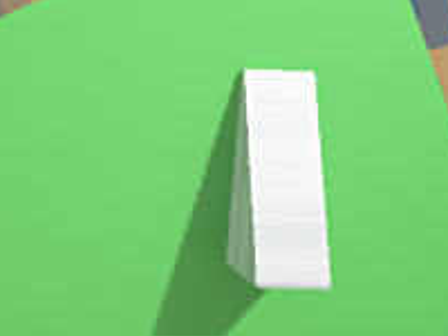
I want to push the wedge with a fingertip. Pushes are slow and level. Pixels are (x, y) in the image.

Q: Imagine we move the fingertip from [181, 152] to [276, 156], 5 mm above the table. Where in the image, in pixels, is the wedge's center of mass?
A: [276, 201]

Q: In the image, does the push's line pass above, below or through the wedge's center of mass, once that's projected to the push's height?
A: Above it

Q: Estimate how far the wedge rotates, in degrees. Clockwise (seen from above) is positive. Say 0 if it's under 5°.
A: 26
